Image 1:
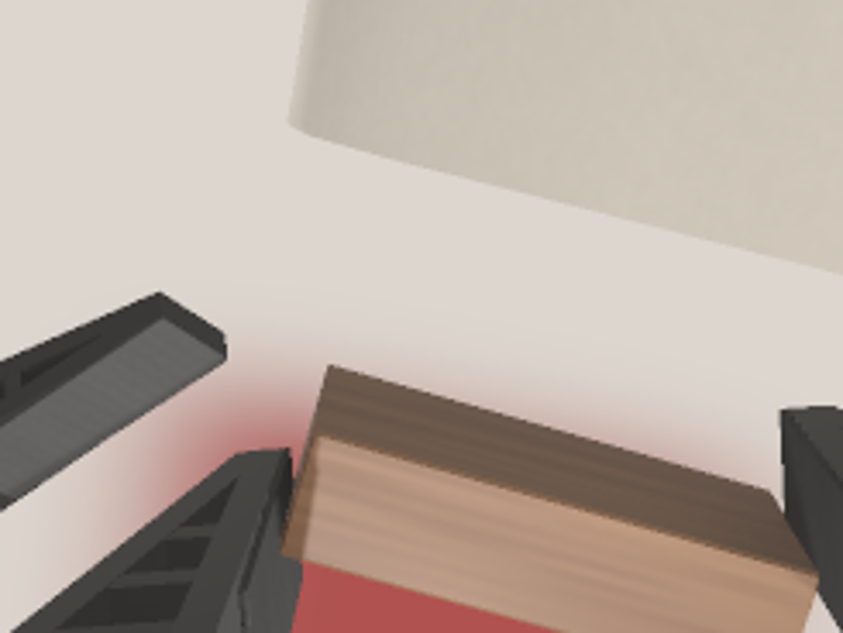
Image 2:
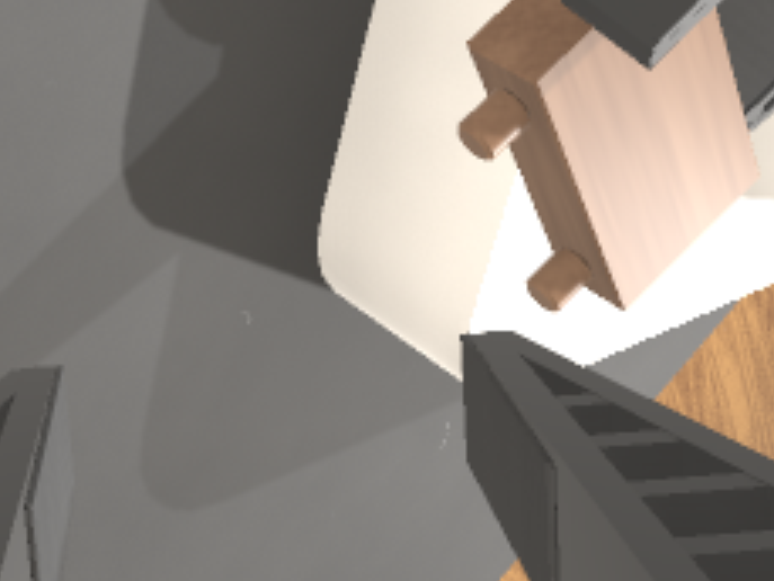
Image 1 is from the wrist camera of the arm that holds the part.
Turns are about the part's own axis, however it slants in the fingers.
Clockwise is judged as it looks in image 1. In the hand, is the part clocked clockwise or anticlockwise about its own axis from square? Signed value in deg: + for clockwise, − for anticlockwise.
21.1
